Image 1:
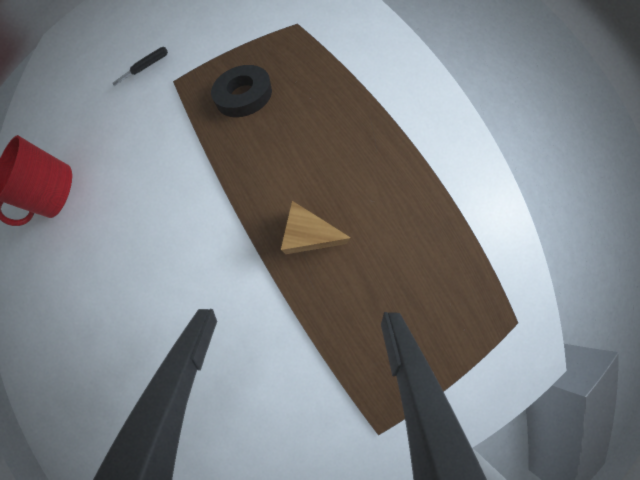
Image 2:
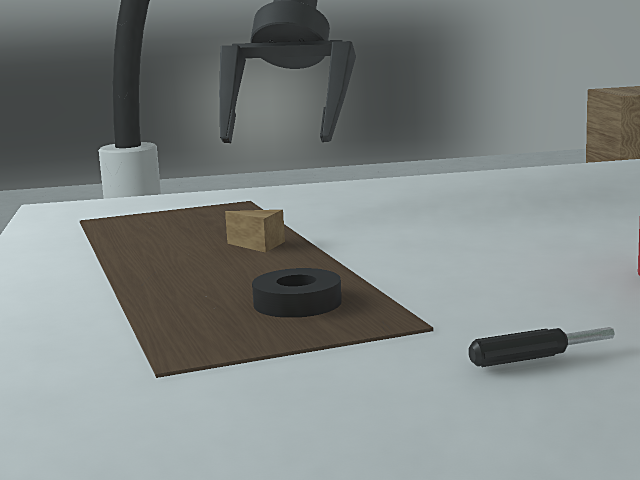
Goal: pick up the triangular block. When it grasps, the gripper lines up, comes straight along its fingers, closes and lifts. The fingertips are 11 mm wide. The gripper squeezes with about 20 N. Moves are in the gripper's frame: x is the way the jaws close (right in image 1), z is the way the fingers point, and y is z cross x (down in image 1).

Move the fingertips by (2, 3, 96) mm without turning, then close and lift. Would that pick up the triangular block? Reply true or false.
true
